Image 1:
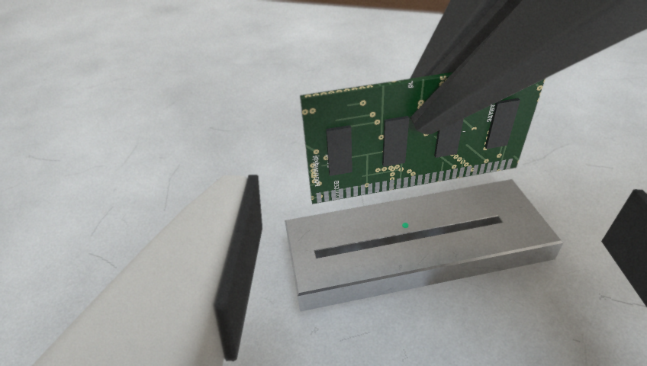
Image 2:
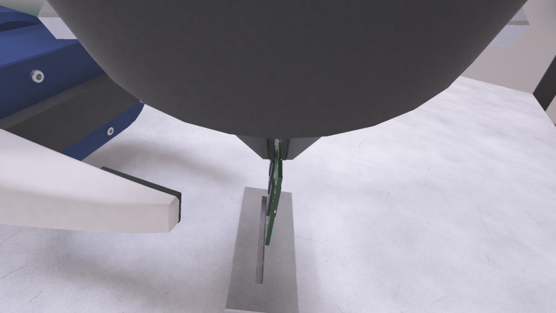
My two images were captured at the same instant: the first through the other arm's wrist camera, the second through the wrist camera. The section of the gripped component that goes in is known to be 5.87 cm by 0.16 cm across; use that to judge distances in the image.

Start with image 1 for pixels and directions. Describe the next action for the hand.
It's lined up and straight, so guide it straight in.
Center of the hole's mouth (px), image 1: [410, 236]
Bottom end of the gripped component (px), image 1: [415, 184]
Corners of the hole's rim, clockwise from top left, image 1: [314, 250], [498, 215], [502, 222], [316, 258]
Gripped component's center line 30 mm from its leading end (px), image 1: [427, 87]
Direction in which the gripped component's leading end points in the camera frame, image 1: [0.06, 0.74, 0.67]
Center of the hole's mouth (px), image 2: [262, 232]
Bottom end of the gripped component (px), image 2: [269, 198]
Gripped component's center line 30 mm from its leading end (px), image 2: [279, 143]
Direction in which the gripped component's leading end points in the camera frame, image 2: [-0.15, 0.86, 0.50]
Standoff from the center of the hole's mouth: 2.18 cm
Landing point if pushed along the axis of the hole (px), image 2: [263, 232]
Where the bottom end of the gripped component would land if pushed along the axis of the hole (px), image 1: [409, 235]
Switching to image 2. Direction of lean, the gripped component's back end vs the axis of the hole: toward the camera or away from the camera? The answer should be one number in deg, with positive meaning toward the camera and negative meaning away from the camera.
0
